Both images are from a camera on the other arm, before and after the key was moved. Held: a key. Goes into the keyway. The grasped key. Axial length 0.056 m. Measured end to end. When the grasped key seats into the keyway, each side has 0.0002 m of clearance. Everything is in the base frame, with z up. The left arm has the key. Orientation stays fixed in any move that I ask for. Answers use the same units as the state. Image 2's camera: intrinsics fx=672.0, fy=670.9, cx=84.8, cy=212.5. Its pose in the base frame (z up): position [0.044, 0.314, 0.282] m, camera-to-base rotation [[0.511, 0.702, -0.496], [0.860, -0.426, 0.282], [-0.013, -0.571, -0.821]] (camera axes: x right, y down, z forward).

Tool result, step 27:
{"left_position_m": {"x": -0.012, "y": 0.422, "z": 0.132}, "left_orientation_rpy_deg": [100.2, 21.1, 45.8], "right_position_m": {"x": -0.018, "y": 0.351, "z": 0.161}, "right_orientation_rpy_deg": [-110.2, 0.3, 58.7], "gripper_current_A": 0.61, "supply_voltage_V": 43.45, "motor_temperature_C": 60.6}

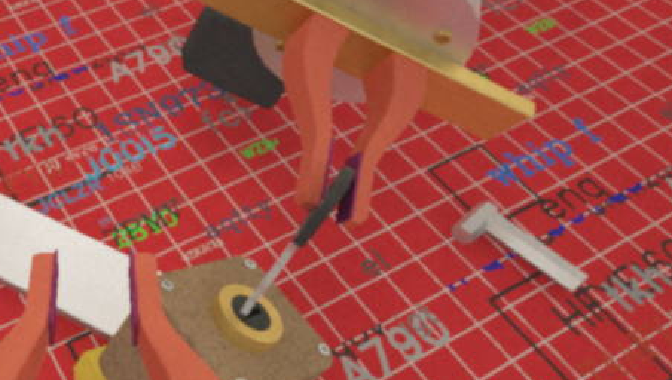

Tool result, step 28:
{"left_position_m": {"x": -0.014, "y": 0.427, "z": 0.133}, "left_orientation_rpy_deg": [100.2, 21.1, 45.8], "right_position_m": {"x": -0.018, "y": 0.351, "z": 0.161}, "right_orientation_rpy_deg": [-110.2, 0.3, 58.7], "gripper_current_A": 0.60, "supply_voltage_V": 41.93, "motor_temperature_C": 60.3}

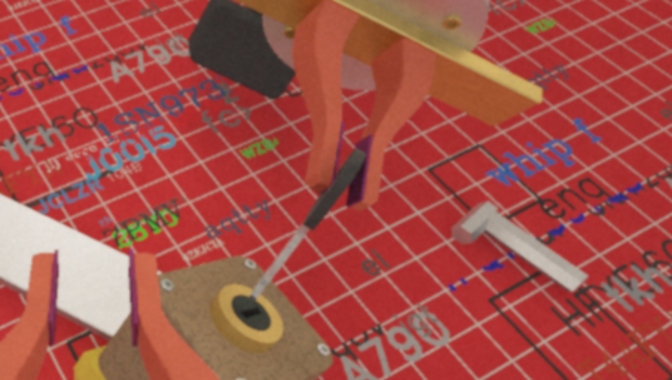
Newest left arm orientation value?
[100.2, 21.1, 45.8]
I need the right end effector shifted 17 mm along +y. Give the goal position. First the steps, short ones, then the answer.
Now at {"x": -0.018, "y": 0.351, "z": 0.161}
Move by {"x": 0.000, "y": 0.017, "z": 0.000}
x: -0.018 + 0.000 = -0.018
y: 0.351 + 0.017 = 0.368
z: 0.161 + 0.000 = 0.161
=> {"x": -0.018, "y": 0.368, "z": 0.161}
